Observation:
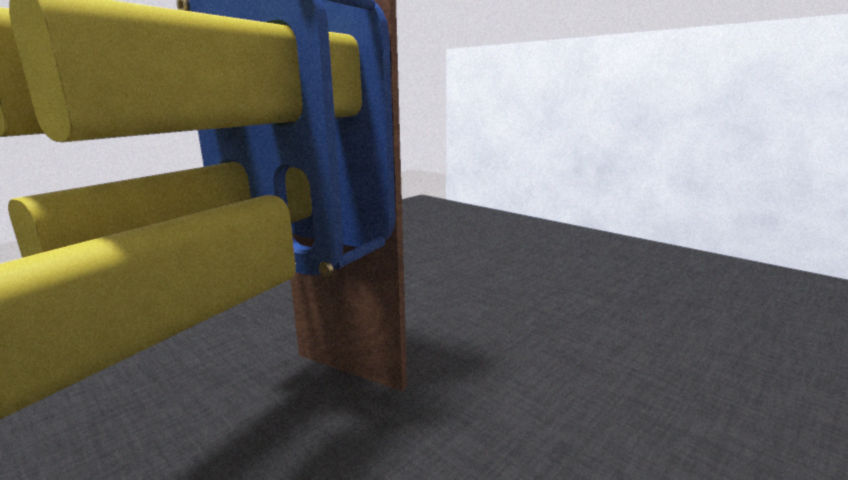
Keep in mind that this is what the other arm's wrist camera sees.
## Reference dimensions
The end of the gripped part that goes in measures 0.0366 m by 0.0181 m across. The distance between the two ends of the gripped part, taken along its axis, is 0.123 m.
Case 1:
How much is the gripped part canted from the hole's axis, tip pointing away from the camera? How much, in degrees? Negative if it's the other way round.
0
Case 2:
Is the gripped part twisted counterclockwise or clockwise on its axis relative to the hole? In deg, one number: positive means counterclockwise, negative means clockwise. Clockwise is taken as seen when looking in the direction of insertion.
0
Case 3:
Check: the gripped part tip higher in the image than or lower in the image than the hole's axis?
Lower
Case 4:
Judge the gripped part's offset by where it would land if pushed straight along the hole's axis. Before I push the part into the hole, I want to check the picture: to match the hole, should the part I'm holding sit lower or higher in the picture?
higher
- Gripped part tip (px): (277, 238)
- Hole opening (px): (293, 210)
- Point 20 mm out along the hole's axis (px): (258, 221)
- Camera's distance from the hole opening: 20.9 cm
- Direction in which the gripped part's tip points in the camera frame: [0.48, -0.28, 0.83]
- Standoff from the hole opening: 13.5 mm
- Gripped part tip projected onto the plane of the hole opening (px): (300, 229)
